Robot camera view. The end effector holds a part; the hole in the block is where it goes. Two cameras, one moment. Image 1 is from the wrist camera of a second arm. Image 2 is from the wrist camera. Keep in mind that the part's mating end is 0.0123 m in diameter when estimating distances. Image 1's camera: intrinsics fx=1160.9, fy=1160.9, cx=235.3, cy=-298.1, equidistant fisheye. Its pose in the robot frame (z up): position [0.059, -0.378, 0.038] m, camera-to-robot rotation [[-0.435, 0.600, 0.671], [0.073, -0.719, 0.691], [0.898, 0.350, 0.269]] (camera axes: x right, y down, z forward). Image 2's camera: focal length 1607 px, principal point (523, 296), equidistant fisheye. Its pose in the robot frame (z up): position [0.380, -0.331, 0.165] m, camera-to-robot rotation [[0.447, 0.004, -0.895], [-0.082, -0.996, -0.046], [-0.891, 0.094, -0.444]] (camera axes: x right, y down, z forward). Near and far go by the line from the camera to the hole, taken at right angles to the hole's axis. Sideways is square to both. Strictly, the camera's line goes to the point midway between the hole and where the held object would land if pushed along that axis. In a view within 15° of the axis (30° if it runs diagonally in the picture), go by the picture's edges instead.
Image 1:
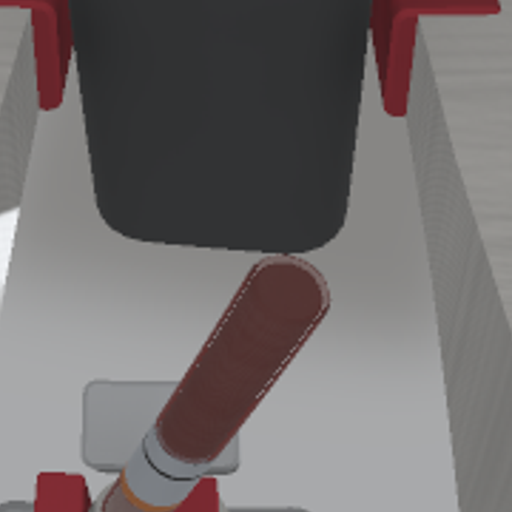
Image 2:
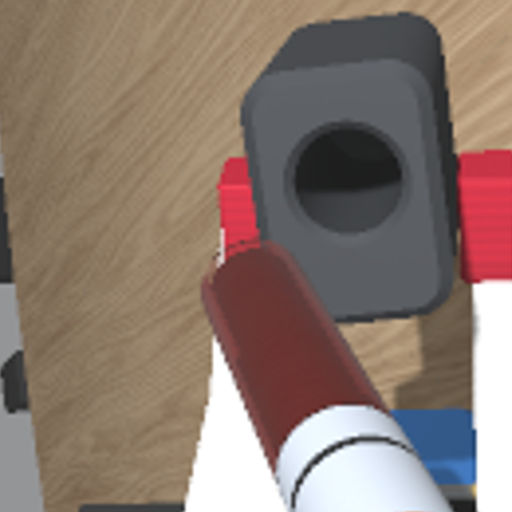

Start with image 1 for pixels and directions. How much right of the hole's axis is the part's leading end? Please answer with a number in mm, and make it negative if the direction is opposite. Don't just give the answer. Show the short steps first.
Leading end at (291, 287), hole at (231, 108)
Gap along the axis ≈ 36.2 mm
Pushed straight in, it lands at (302, 127)
Its miss has a component of 72.1 px right
Scale that way ≈ 8.74 px/mm
Offset = 72.1 / 8.74 = 8.2 mm
Answer: 8.2
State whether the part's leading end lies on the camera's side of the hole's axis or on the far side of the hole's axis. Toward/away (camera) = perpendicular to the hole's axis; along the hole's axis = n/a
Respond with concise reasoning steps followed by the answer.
Image 1: leading end at (291, 287), hole at (231, 108)
Image 2: leading end at (251, 286), hole at (347, 184)
Let g be the gap along the axis, d the offset away from image 1's camera, and s the offset to the right in image 1
s ≈ 8.3 mm
In image 1 it looks 25.3 mm out along the axis: 0.64 g - 0.77 d + 0.04 s = 25.3
In image 2 it looks 14.9 mm out along the axis: 0.26 g - 0.89 d + 0.38 s = 14.9
Solving: g = 35.7 mm, d = -2.8 mm
Answer: Camera's side
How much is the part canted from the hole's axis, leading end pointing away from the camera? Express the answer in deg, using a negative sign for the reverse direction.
3
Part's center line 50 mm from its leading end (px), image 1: (189, 434)
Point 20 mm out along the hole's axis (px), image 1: (231, 206)
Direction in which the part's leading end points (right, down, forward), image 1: [0.31, -0.84, -0.45]
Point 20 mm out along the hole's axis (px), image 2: (333, 224)
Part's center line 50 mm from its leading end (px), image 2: (347, 473)
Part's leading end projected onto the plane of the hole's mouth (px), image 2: (289, 204)
